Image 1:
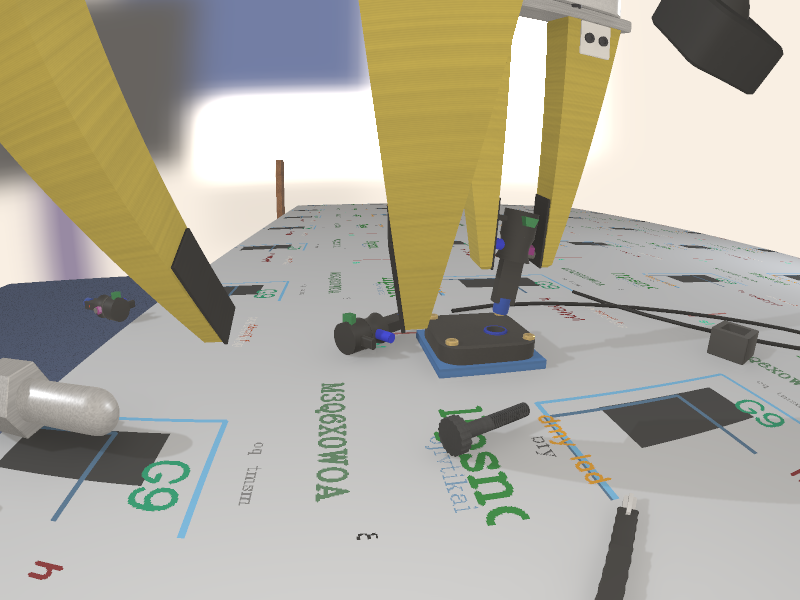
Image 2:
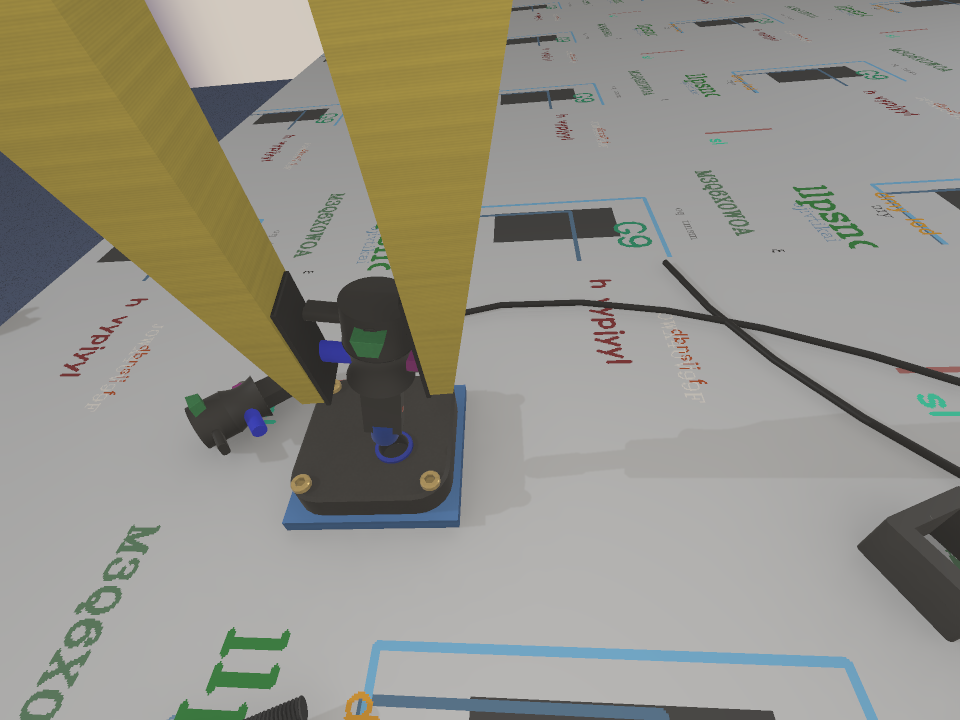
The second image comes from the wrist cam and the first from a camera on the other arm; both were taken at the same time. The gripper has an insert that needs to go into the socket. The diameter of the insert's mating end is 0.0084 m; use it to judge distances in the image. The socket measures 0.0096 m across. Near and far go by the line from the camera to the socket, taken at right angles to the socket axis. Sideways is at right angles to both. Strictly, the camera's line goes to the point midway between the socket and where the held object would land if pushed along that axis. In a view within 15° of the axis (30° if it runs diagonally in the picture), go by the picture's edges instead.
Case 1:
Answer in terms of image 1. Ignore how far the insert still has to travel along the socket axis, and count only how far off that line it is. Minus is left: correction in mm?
-2 mm

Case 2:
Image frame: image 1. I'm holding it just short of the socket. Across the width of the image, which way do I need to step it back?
To the left.

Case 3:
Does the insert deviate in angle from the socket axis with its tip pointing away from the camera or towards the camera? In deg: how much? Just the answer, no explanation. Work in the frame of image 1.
towards, 4.5°

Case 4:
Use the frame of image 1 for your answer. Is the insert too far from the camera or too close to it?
Too close to the camera, by 4 mm.

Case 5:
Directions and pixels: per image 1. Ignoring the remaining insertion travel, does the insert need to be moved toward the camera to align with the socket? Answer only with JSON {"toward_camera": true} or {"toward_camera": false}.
{"toward_camera": false}

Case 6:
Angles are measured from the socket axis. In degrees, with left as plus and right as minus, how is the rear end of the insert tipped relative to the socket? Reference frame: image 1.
-9.4°

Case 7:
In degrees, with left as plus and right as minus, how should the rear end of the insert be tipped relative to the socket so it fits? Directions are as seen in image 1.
+9.4°
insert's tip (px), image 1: [499, 313]
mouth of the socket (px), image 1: [495, 329]
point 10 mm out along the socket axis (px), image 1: [496, 311]
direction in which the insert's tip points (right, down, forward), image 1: [-0.18, 0.96, 0.23]
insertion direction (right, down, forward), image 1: [0.00, 0.96, 0.27]
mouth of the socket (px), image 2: [393, 445]
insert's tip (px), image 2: [385, 436]
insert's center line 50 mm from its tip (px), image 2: [377, 309]
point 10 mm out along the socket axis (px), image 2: [387, 426]
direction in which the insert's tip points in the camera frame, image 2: [-0.09, 0.72, 0.69]
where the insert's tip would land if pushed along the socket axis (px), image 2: [392, 455]
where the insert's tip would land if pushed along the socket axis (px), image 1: [498, 331]
